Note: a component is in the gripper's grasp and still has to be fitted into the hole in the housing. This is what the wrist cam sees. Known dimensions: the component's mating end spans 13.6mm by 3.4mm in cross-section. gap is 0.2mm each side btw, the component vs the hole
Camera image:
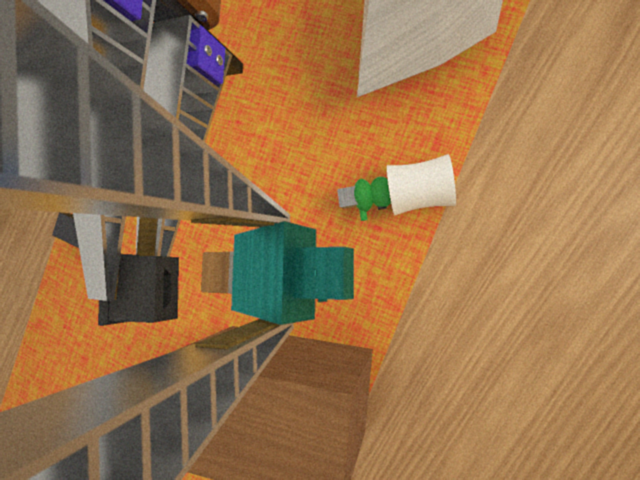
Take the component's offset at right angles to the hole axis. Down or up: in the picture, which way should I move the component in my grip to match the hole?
down
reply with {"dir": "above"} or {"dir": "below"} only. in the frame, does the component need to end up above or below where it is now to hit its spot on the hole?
{"dir": "below"}
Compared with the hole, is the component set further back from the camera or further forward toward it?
Further back
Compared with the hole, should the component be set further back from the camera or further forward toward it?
Further forward
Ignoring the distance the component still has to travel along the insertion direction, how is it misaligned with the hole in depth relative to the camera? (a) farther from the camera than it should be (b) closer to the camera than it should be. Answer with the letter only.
a
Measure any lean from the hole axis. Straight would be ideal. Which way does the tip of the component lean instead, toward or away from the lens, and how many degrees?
Away from the lens, 8°
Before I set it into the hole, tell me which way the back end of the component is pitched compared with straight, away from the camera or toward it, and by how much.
Toward the camera by 8°
